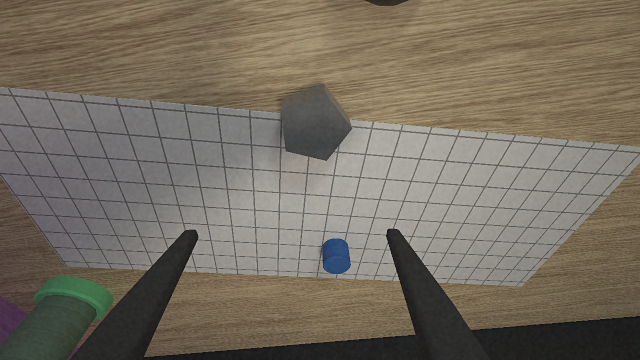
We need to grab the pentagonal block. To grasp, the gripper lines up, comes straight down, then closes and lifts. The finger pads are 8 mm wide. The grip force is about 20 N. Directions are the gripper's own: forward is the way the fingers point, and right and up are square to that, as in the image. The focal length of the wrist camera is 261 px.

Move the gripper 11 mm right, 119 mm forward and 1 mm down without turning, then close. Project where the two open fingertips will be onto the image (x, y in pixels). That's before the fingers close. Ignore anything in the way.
(259, 134) and (368, 134)

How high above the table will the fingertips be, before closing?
16 mm

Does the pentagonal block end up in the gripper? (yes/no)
yes

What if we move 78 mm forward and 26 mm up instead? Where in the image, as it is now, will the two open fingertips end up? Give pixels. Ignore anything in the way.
(228, 124) and (367, 124)

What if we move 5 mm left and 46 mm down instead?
(207, 285) and (366, 283)

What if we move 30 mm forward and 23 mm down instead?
(222, 223) and (370, 223)

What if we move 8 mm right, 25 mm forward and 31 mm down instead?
(235, 238) and (381, 237)

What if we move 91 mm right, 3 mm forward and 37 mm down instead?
(366, 271) and (521, 269)

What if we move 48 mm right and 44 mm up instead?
(286, 160) and (514, 160)

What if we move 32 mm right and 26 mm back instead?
(250, 278) and (471, 276)

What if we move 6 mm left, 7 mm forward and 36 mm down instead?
(207, 265) and (365, 264)
